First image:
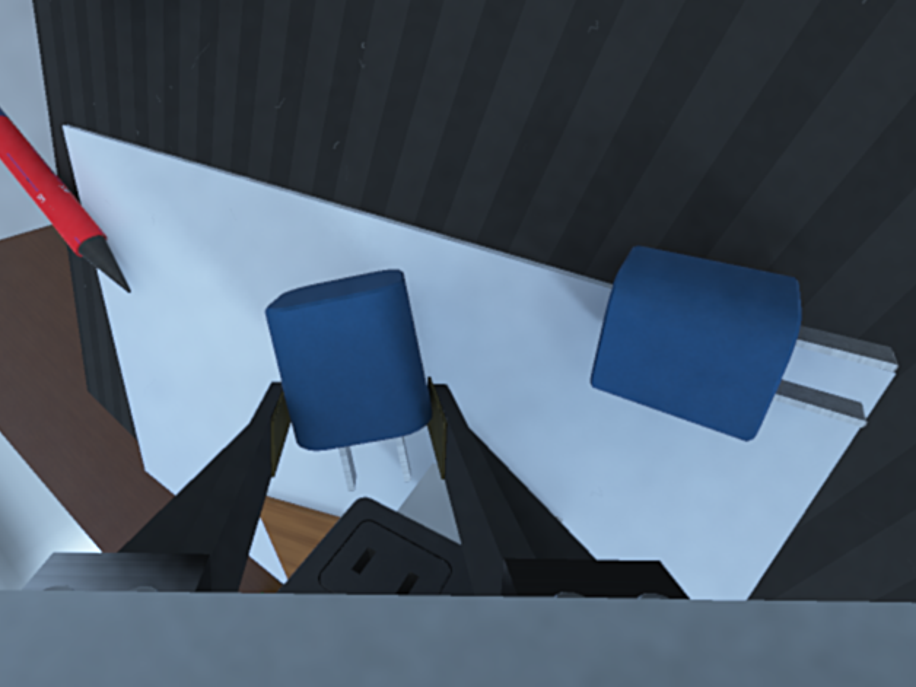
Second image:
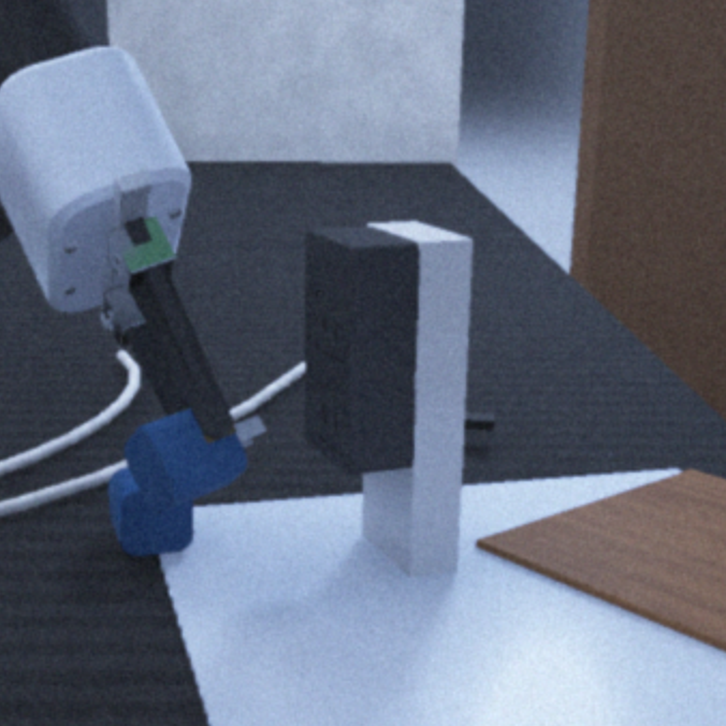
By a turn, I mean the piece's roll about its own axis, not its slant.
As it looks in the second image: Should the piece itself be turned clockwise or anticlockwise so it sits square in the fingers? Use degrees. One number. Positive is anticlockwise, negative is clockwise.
+3.2
